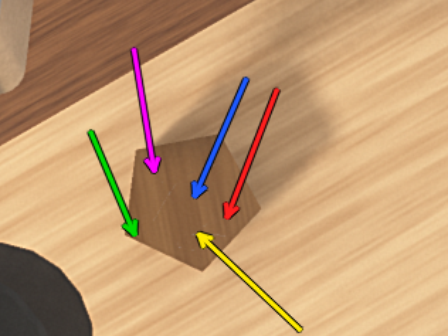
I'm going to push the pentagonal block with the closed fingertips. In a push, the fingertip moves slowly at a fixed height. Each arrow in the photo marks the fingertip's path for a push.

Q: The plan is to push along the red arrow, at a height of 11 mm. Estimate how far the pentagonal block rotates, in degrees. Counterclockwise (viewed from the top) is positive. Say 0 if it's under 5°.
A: -29

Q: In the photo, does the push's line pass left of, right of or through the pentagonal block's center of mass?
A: Right of it

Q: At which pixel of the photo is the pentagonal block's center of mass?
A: (189, 198)

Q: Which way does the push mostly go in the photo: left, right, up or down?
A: down

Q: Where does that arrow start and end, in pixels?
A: From (276, 90) to (227, 216)
